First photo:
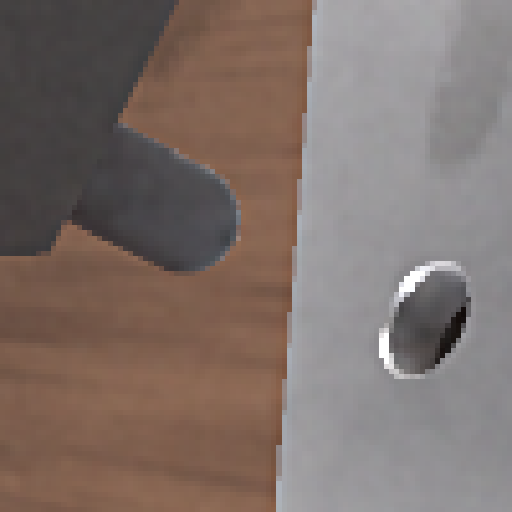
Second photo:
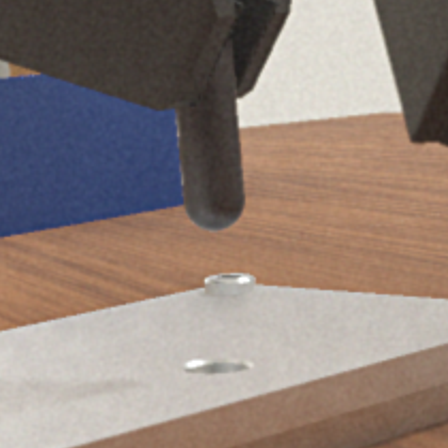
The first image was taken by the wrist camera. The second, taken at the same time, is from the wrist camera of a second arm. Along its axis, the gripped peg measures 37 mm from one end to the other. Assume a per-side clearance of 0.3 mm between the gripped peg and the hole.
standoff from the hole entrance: 0.0137 m
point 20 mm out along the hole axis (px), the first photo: (143, 184)
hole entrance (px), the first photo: (424, 319)
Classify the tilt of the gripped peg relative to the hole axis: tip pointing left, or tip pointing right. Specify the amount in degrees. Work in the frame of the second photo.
right, 1 deg
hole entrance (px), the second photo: (216, 366)
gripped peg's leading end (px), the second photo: (216, 230)
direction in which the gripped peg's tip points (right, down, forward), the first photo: [0.81, 0.37, 0.45]
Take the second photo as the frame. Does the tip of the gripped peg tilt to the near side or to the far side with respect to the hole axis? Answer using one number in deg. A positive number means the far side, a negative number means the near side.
+1
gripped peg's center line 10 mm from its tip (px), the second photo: (208, 129)
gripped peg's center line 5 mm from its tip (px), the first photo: (153, 202)
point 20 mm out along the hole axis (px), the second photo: (204, 167)
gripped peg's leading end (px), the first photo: (226, 240)
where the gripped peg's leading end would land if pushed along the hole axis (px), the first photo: (414, 330)
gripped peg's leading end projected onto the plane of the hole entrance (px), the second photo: (225, 366)
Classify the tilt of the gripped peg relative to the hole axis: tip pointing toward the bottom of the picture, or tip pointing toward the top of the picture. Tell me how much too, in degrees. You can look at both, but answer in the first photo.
down, 2 deg
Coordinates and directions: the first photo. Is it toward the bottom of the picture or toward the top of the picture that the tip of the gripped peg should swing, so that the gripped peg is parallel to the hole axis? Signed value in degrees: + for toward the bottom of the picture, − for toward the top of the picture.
-2
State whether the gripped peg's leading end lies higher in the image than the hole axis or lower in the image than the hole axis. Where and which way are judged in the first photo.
lower
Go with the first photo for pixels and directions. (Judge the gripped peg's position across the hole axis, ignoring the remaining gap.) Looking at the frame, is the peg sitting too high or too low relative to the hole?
Too low
